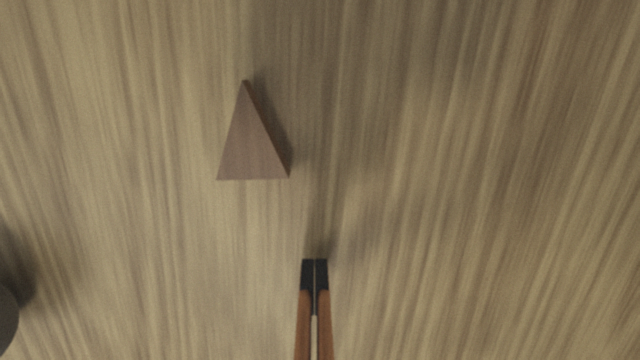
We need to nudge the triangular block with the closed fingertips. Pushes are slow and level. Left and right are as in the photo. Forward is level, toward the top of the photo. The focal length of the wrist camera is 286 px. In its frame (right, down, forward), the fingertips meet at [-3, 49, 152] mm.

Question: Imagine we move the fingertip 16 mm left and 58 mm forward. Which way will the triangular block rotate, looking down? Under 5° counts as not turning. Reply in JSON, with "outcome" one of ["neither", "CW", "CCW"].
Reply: {"outcome": "CCW"}

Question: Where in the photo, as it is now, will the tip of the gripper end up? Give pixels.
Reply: [278, 168]

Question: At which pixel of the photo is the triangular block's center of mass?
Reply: [251, 145]

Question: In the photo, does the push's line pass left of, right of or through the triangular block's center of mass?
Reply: Right of it
